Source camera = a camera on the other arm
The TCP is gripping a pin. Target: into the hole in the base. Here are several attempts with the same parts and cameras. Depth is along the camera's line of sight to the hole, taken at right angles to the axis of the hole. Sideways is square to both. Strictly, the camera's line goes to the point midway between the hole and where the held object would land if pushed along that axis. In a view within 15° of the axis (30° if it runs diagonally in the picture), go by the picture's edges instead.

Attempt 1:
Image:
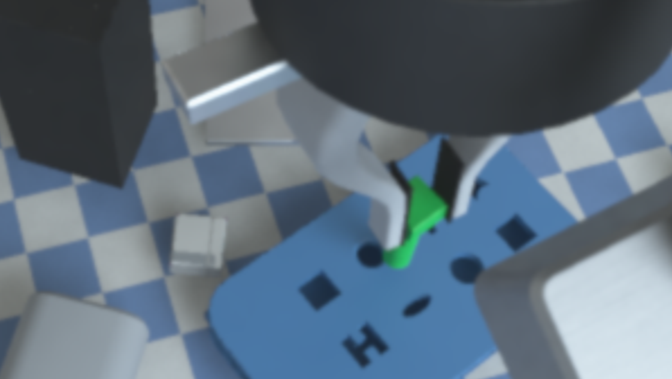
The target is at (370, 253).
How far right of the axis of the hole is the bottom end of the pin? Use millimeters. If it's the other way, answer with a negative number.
+7.3

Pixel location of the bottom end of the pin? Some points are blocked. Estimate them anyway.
(396, 257)

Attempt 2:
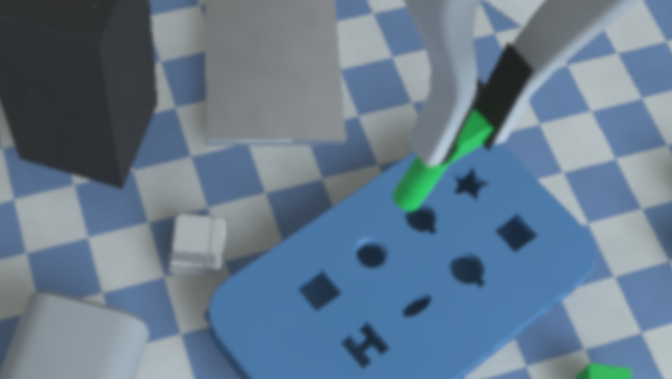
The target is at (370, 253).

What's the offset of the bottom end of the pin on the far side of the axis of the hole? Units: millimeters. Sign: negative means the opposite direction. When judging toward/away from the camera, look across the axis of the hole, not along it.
+3.9

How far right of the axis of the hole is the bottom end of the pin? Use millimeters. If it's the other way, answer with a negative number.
+3.6

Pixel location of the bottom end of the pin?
(405, 199)

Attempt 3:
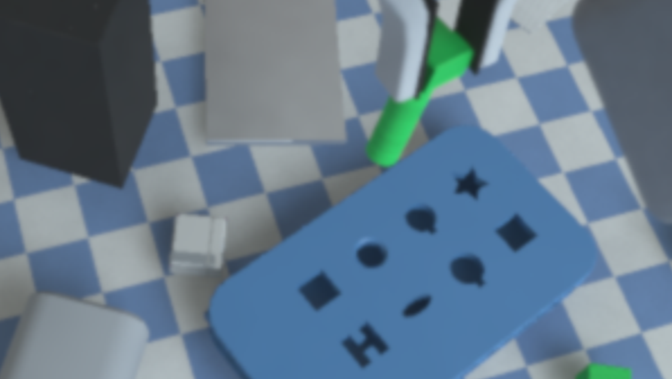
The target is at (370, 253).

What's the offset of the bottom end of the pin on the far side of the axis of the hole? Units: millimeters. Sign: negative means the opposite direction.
-7.3

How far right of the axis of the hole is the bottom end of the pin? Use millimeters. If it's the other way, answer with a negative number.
-5.9

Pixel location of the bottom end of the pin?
(381, 153)

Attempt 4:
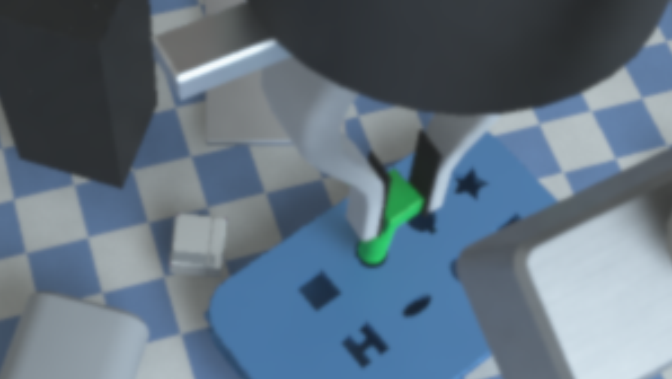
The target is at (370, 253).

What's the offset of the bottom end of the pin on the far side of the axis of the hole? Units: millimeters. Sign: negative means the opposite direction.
0.0

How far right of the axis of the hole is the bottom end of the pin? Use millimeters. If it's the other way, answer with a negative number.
0.0

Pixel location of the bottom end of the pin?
(371, 251)

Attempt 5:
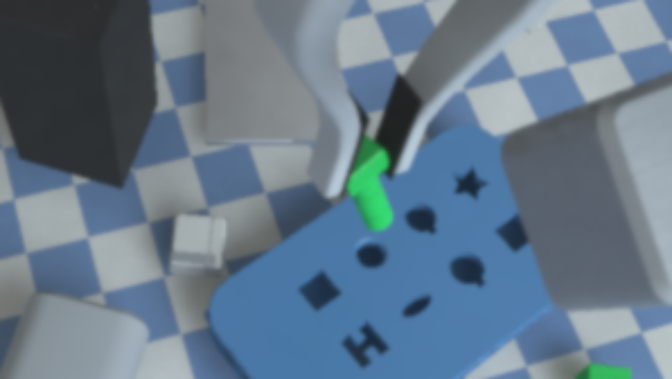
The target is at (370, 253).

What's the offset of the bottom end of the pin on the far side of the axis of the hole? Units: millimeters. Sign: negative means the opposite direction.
-3.3

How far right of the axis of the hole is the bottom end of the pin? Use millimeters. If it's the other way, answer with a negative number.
-1.3

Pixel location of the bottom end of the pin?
(378, 218)

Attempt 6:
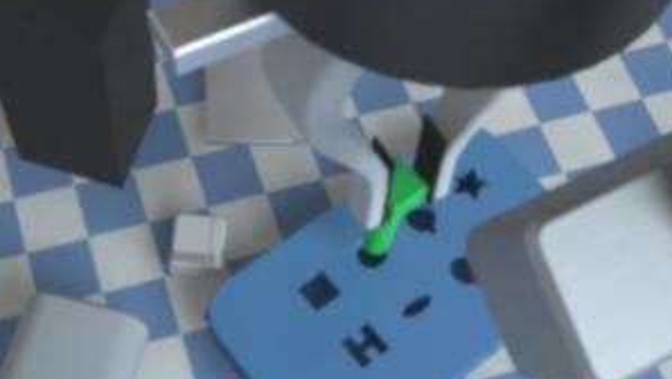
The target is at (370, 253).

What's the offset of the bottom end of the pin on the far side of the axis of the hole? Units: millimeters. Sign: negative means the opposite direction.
0.0

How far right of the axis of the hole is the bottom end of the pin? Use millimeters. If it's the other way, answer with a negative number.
+0.1

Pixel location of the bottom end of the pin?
(375, 242)

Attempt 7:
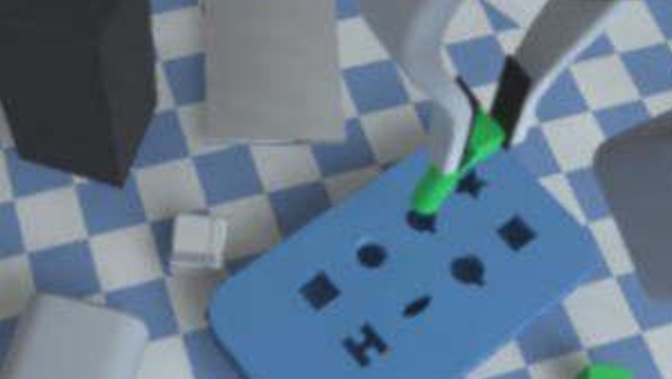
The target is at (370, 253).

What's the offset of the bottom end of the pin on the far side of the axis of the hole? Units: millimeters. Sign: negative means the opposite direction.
+10.8

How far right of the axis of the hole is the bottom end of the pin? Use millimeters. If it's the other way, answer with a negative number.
+8.2

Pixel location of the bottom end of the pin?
(422, 202)

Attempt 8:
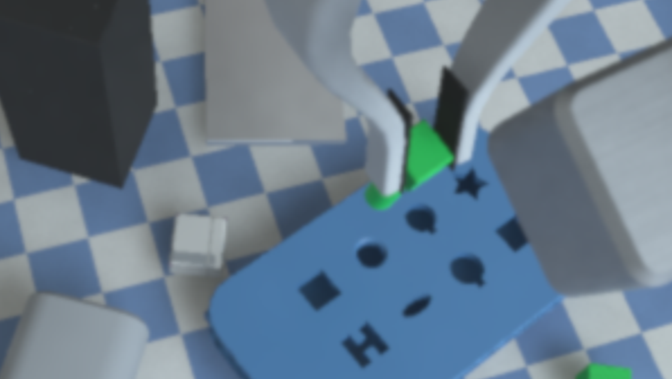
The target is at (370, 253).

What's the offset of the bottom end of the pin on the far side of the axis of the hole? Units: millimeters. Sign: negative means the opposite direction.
+3.2

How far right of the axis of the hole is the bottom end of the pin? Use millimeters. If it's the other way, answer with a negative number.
-3.4

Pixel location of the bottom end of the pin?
(378, 196)
